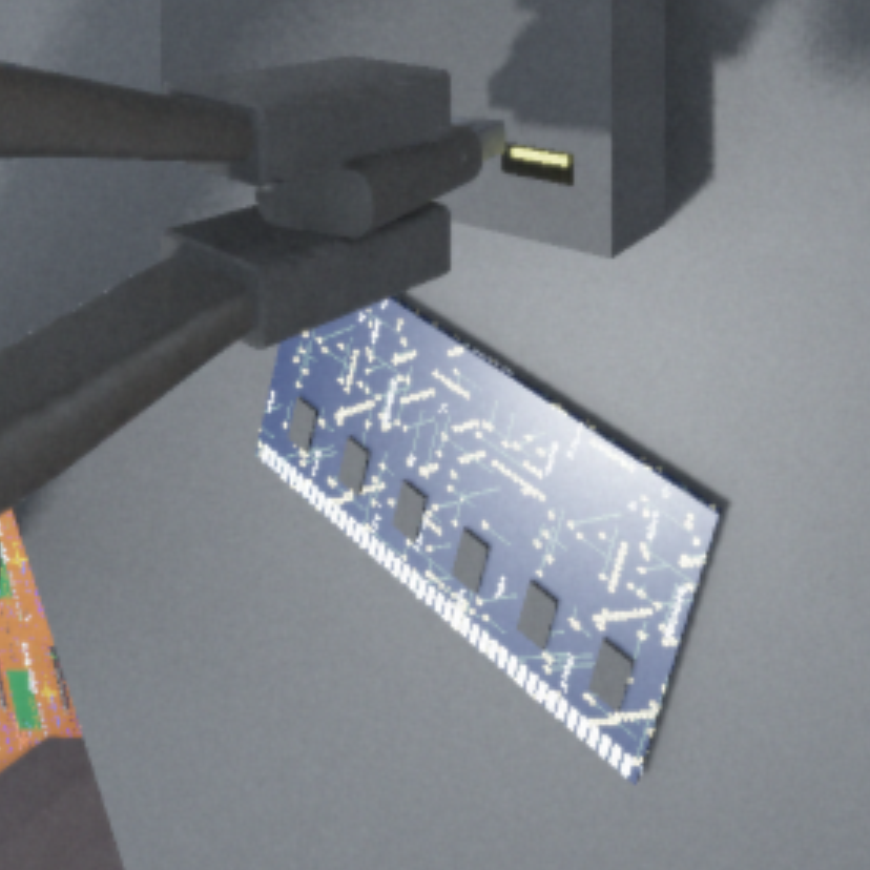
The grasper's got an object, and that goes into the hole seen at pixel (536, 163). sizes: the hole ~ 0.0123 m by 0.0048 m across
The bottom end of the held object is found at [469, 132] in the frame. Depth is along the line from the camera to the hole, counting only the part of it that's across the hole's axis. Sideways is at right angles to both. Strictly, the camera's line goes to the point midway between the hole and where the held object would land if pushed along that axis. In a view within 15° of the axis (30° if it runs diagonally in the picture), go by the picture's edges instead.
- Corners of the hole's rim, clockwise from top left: [501, 141], [573, 153], [573, 186], [501, 172]
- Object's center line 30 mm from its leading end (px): [357, 179]
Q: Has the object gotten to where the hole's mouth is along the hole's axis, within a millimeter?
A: No
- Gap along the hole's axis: 9 mm
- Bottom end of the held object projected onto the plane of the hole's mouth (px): [500, 122]
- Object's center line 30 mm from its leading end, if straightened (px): [335, 175]
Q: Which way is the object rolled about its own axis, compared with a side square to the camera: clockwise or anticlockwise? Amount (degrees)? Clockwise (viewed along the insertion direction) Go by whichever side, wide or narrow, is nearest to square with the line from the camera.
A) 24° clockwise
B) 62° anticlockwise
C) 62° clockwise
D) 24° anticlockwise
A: A
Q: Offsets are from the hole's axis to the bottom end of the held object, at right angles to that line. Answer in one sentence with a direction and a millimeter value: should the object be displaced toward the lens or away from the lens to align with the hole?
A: It should be displaced 4 mm toward the lens.
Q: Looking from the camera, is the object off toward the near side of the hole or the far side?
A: Far side
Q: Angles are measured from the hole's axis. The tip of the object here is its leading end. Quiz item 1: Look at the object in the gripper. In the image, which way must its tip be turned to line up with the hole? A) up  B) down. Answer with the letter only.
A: B
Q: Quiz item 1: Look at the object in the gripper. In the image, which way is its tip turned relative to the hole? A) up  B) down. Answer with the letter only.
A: A
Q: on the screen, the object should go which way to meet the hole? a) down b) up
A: a
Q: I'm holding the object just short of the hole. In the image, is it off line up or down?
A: up
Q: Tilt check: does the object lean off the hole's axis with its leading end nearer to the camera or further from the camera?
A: Further
